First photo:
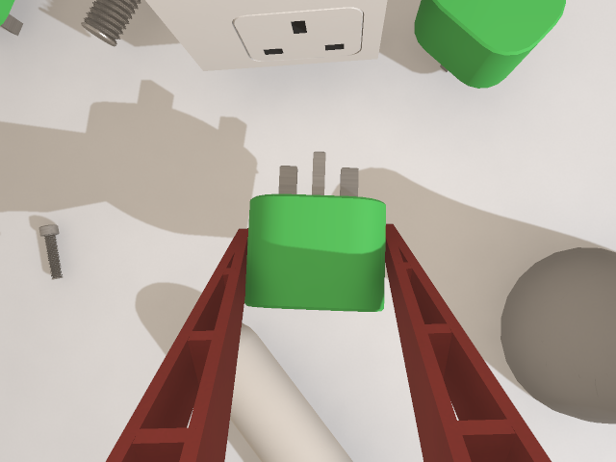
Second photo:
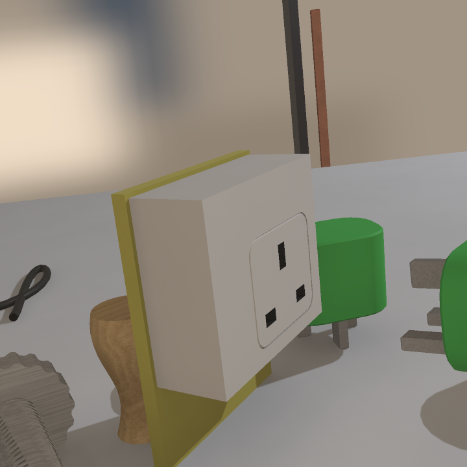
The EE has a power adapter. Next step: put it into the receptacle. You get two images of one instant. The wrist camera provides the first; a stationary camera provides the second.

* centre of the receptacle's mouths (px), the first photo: (301, 37)
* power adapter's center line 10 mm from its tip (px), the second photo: (448, 298)
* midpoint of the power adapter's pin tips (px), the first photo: (319, 160)
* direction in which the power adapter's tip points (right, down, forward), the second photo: [-0.80, 0.02, 0.59]
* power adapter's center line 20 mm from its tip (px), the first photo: (317, 218)
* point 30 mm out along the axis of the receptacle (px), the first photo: (304, 125)
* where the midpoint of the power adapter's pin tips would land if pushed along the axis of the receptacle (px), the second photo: (290, 285)
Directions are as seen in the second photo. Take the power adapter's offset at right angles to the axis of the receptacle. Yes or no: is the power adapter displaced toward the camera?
No
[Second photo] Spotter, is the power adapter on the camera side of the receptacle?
No
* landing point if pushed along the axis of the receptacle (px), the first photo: (314, 42)
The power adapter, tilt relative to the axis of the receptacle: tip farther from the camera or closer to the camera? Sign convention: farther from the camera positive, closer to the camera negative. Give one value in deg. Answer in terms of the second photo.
6
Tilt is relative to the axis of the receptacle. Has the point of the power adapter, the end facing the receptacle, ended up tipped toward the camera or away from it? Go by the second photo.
Away from it
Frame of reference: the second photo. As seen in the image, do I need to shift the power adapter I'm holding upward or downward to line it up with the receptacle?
upward
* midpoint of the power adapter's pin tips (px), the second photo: (414, 297)
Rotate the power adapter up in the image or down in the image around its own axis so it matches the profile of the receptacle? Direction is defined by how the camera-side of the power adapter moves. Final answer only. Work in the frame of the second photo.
down
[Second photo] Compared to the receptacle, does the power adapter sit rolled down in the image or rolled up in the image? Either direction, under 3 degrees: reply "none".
up
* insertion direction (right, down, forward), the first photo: [-0.04, -1.00, 0.04]
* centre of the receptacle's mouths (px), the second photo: (283, 277)
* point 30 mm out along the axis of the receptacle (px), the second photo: (372, 285)
